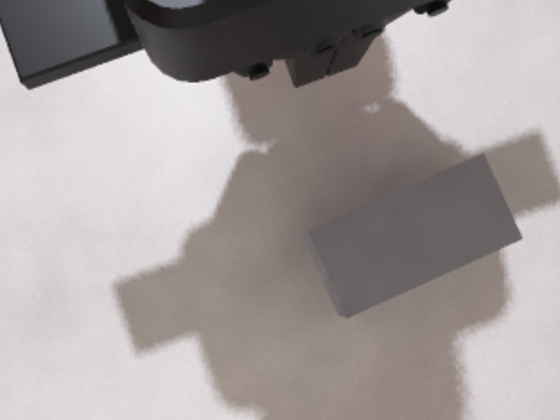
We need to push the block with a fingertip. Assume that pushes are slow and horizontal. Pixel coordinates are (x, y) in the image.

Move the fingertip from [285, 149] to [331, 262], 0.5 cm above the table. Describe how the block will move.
It slides, and turns counterclockwise by about 25° (seen from above).
